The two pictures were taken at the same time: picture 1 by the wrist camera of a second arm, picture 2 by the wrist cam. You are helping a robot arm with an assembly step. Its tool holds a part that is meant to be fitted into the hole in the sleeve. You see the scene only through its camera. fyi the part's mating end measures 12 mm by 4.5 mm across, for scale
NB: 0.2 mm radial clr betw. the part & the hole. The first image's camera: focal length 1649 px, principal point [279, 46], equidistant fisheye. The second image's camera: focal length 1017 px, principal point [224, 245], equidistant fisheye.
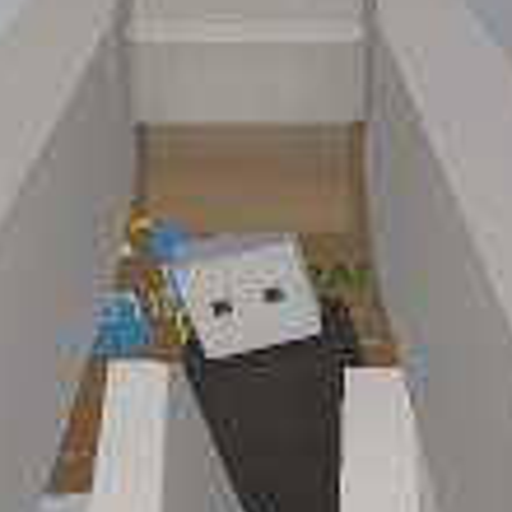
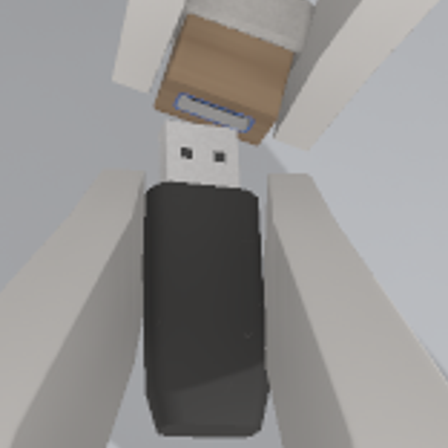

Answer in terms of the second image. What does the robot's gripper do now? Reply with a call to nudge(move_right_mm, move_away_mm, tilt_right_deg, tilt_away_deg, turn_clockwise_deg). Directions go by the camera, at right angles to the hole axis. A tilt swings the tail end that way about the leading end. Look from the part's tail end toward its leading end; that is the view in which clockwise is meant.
nudge(1.7, 2.0, -16, 4, -3)
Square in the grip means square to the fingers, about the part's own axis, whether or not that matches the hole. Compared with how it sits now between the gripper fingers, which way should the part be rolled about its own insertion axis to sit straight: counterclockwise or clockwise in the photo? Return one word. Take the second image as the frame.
counterclockwise
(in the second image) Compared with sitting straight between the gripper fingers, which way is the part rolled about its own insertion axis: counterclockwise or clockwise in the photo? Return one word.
clockwise
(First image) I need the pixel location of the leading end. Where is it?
[230, 243]
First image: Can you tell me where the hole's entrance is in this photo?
[250, 193]
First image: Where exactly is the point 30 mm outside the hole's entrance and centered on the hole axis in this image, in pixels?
[253, 404]
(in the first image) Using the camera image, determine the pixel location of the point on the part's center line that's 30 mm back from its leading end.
[310, 457]
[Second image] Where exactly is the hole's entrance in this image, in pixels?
[213, 113]
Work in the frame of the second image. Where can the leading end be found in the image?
[197, 130]
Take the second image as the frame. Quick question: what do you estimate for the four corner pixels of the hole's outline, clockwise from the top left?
[181, 94], [252, 119], [244, 131], [175, 106]
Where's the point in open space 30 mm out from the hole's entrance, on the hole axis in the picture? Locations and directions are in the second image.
[164, 280]
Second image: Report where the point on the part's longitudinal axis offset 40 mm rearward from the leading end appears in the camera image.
[206, 372]
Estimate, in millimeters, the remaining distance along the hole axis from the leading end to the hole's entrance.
5 mm
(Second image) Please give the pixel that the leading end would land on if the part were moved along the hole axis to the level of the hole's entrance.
[205, 104]
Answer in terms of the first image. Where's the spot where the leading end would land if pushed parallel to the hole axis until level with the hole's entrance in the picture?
[229, 204]
